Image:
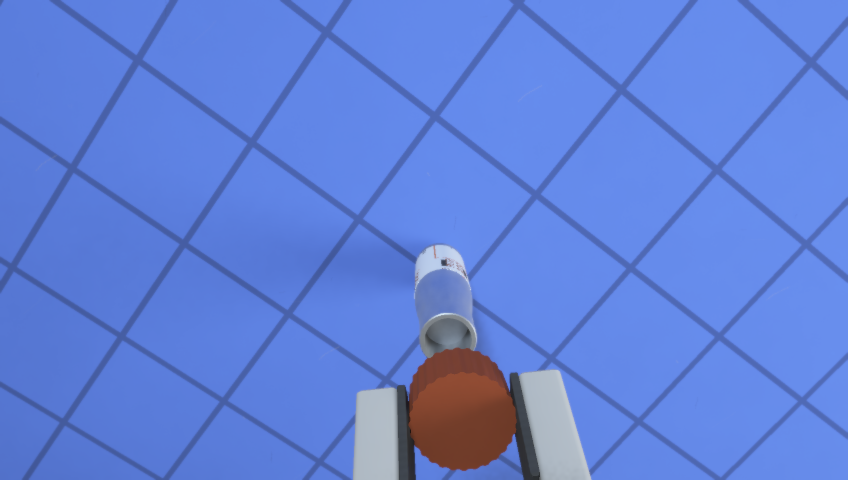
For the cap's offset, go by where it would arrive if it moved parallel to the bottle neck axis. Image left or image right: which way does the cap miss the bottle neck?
Image right
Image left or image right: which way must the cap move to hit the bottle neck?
Image left
